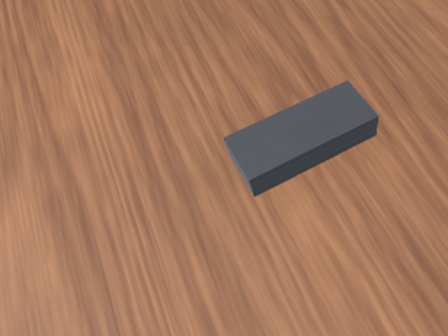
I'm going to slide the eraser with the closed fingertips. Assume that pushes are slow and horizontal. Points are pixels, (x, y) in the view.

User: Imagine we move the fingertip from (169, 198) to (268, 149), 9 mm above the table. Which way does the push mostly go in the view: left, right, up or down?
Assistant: right

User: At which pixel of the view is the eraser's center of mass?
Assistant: (302, 136)

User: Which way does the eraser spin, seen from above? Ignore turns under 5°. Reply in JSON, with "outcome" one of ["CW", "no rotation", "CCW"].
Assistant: {"outcome": "no rotation"}
